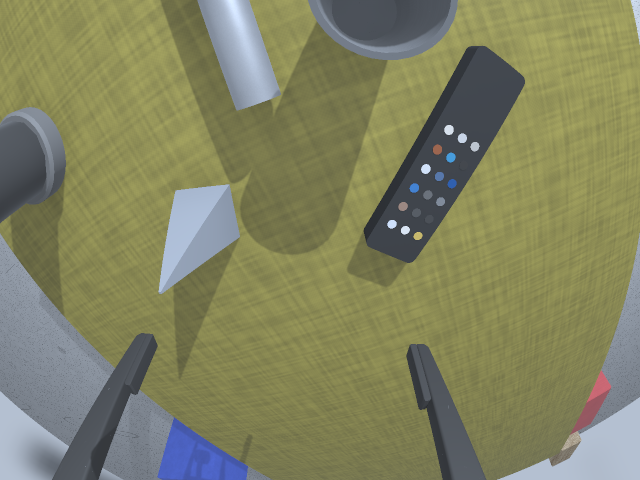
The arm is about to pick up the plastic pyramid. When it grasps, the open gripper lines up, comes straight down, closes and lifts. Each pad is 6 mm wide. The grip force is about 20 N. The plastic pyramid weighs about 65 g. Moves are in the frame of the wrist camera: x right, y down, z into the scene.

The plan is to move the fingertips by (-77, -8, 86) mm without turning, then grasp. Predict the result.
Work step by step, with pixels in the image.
Open fingertips: (114, 277) and (228, 284)
Their height above the table: 88 mm
Way in: clear.
The fingers overlap it by 11 mm from their tips.
Width at the pads: 6 mm
Once gripped, the pads press on it about 15° from head-on.
Weight: about 65 g
Center of mass: (198, 229), 0 mm horizontally from the middle of where it's gripped
The pads can hold that.
Answer: It's held firmly, and lifts cleanly.

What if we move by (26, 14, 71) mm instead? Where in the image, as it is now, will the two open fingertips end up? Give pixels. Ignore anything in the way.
(269, 327) and (418, 328)

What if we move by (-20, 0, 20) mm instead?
(136, 320) and (338, 333)

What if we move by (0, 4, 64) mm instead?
(217, 309) and (373, 314)

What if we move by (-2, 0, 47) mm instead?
(200, 309) and (375, 315)

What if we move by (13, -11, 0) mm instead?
(191, 308) and (450, 312)

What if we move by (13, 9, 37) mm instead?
(228, 336) and (414, 338)

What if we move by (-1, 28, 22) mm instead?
(186, 391) and (385, 399)

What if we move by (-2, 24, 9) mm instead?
(171, 394) and (391, 405)
